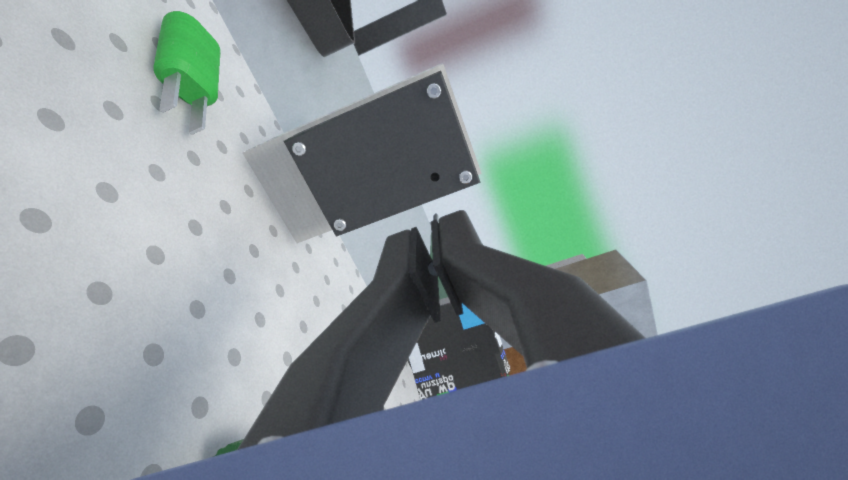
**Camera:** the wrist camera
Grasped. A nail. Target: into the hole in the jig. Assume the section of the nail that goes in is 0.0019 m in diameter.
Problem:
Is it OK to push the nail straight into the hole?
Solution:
Yes. It's lined up and straight, so push it straight in.
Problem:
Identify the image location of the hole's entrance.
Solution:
(435, 177)
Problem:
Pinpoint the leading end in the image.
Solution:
(435, 213)
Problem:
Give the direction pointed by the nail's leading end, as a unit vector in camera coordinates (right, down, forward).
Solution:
[0.03, -0.43, 0.90]
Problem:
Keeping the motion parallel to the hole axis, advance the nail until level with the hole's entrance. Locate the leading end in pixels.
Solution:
(435, 177)
